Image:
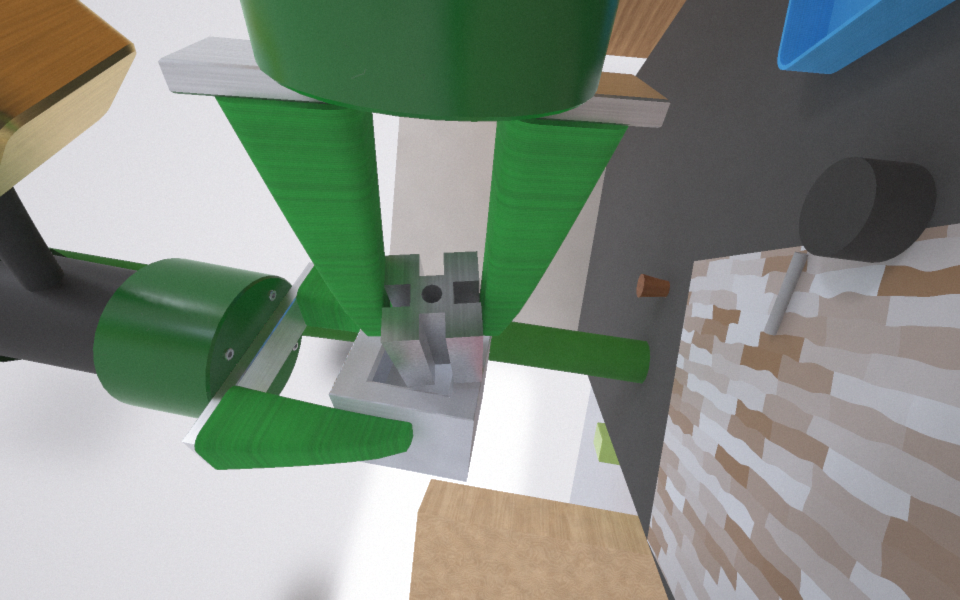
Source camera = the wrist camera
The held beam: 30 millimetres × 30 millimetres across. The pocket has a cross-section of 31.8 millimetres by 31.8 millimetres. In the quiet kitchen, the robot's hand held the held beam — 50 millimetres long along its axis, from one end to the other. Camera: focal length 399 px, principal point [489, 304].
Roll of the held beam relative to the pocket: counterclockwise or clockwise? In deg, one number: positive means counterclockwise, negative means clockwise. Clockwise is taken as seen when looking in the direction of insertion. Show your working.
Across its tip, its midline runs from [407, 351] to [479, 346]
Matched to the pocket, that would run from [409, 342] to [478, 355]
So it's rolled about 14° counterclockwise
=> 14
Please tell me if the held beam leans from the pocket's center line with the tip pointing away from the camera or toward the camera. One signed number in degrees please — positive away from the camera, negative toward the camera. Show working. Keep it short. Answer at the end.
Tip at [443, 349]
30 mm back along its center line: [437, 319]
If it were straight, that would be at [443, 300]
The difference has a component of 16.6 px toward the camera
At about 2.09 px/mm, that's 16.6 / 2.09 = 7.9 mm
Its back end leans asin(7.9 / 30) = 15° that way, so its tip points away from the camera
=> 15
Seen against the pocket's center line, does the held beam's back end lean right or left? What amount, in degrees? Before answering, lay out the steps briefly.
Tip at [443, 349]
30 mm back along its center line: [437, 319]
If it were straight, that would be at [443, 300]
The difference has a component of 7.3 px left
At about 2.8 px/mm, that's 7.3 / 2.8 = 2.6 mm
Its back end leans asin(2.6 / 30) = 5° that way, so its tip points right
=> 5° left
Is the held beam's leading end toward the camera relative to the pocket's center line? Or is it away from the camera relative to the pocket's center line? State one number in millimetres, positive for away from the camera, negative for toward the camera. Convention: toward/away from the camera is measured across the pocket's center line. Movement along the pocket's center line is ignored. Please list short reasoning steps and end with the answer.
Tip at [443, 349], pocket at [419, 354]
Gap along the axis ≈ 7.2 mm
Pushed straight in, it lands at [443, 358]
Its miss has a component of 5.6 px toward the camera
Scale that way ≈ 1.9 px/mm
Offset = 5.6 / 1.9 = 2.9 mm
=> -2.9
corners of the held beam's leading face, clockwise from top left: [408, 318], [477, 314], [481, 381], [407, 386]
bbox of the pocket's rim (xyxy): [371, 320, 463, 393]
